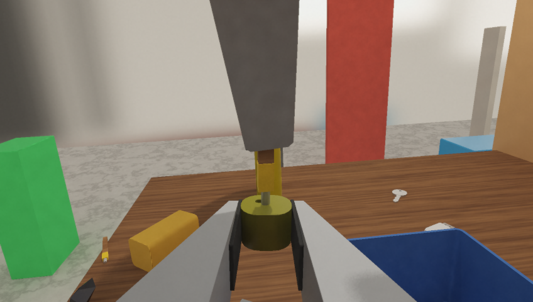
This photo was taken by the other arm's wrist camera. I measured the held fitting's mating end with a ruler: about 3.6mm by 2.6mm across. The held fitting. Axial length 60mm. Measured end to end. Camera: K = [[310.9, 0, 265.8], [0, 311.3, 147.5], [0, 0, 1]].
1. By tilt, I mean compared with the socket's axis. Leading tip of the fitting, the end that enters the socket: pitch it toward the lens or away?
Toward the lens

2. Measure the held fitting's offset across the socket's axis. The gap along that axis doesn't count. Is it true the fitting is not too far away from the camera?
Yes

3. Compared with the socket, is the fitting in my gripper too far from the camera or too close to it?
It's too close to the camera.

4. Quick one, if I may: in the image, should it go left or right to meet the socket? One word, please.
left
